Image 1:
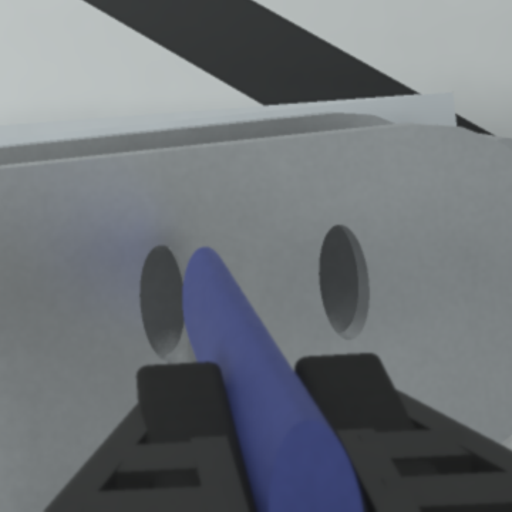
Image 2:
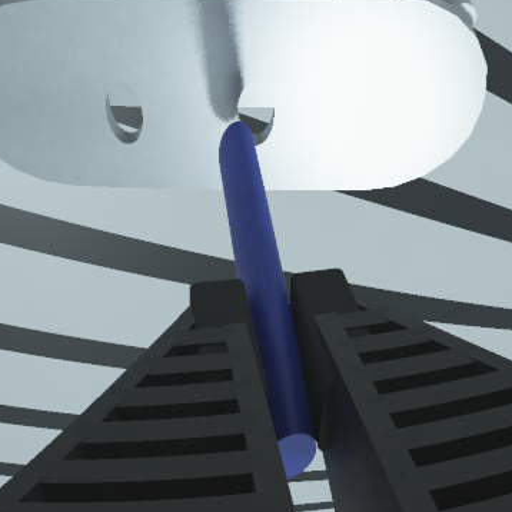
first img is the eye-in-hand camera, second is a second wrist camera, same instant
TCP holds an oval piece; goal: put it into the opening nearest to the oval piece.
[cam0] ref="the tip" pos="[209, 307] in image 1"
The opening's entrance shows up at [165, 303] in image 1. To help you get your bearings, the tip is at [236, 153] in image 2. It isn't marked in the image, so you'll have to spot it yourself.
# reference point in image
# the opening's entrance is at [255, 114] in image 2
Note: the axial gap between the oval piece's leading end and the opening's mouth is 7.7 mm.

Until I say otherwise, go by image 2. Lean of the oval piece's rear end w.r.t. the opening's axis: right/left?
Right
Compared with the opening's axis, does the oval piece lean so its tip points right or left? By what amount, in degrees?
Left, 9°
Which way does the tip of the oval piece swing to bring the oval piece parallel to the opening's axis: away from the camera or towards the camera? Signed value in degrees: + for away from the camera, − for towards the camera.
0
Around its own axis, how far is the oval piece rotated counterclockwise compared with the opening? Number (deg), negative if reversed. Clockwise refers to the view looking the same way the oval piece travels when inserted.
-1
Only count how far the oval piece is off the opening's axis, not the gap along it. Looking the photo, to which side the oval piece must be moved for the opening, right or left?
Right
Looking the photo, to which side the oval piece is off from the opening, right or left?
Left
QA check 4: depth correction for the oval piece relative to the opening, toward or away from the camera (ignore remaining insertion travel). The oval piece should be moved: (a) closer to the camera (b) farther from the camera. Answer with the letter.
a
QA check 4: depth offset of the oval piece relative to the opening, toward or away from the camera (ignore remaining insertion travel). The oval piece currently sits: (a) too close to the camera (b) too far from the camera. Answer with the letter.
b
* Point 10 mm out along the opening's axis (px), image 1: [189, 327]
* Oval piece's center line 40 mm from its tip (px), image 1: [288, 470]
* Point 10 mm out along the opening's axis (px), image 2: [255, 158]
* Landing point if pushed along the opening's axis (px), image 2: [237, 120]
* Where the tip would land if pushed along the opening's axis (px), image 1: [189, 290]
